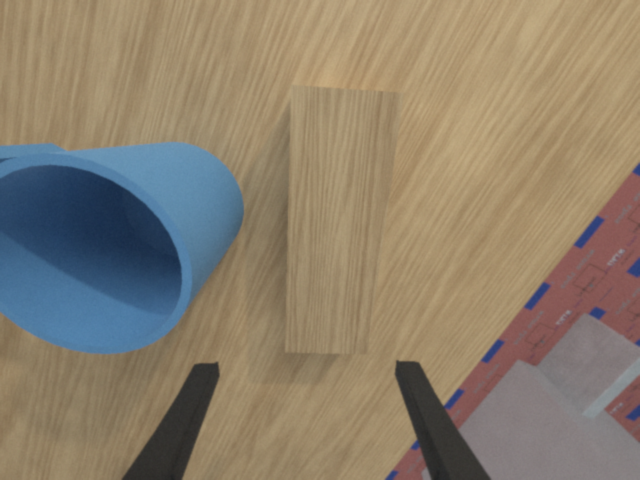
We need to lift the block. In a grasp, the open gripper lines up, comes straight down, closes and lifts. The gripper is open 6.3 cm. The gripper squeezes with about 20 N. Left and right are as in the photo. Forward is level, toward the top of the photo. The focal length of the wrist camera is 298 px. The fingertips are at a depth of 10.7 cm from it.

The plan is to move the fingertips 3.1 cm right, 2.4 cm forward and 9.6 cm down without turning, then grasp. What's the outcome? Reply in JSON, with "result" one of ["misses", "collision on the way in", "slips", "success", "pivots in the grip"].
{"result": "collision on the way in"}

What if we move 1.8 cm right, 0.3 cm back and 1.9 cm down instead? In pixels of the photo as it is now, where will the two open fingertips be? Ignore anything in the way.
[276, 340] and [424, 339]

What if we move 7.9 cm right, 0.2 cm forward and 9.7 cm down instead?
[380, 253] and [473, 254]

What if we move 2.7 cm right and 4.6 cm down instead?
[299, 298] and [422, 298]

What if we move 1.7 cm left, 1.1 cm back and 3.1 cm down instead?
[205, 337] and [340, 336]
